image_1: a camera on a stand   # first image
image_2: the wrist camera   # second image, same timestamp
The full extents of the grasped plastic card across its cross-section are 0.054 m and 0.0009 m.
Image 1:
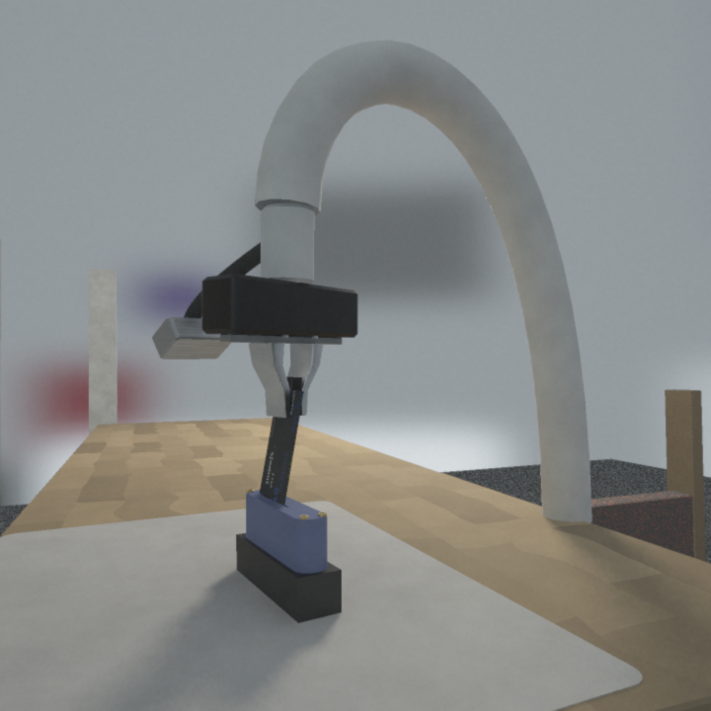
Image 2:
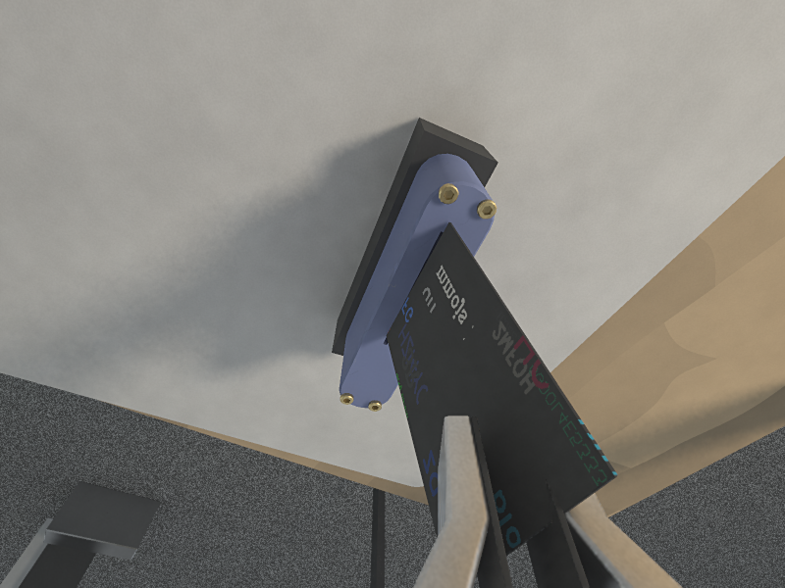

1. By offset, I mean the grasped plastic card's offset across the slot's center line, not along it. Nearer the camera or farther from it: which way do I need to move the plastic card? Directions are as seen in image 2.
Farther from it.
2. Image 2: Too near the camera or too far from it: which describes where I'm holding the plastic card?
Too near the camera.
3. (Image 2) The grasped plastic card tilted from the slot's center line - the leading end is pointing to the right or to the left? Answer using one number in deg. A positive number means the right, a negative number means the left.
-10
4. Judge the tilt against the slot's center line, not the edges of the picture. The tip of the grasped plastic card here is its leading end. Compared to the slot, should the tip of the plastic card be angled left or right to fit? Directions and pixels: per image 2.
Right.
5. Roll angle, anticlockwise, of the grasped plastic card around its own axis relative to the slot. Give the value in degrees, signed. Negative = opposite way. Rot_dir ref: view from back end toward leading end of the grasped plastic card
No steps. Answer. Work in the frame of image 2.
-2
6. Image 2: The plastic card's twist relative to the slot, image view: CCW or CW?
CW
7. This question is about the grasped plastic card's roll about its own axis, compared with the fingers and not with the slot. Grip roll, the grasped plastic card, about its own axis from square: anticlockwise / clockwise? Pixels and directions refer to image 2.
Clockwise
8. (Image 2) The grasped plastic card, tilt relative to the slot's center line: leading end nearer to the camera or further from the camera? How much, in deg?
Nearer, 6°
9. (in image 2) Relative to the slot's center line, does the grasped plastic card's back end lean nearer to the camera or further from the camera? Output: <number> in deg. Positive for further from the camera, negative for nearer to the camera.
6
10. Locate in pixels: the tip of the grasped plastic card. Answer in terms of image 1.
[271, 499]
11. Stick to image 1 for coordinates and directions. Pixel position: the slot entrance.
[273, 500]
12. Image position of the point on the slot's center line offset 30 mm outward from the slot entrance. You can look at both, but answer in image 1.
[273, 461]
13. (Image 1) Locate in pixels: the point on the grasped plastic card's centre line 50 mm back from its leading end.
[282, 435]
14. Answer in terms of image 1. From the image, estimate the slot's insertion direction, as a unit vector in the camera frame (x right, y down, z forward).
[0.01, 1.00, -0.02]
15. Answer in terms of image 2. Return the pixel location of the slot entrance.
[411, 294]
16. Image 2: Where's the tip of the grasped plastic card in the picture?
[415, 284]
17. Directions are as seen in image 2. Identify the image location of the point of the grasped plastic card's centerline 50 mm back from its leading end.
[459, 394]
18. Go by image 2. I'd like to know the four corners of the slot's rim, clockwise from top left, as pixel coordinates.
[439, 232], [444, 234], [387, 344], [383, 342]
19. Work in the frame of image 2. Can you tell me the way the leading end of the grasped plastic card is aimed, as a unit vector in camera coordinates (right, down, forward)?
[-0.19, -0.62, 0.77]
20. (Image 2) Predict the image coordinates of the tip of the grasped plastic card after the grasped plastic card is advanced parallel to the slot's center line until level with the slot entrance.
[415, 284]
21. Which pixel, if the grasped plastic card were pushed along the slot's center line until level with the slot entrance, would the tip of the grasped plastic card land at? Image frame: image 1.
[271, 499]
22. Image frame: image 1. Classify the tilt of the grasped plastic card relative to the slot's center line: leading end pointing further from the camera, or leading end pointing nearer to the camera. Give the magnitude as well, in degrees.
Nearer, 4°
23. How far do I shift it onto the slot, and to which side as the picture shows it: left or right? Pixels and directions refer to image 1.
2.0 mm to the right
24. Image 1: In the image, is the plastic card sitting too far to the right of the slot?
No
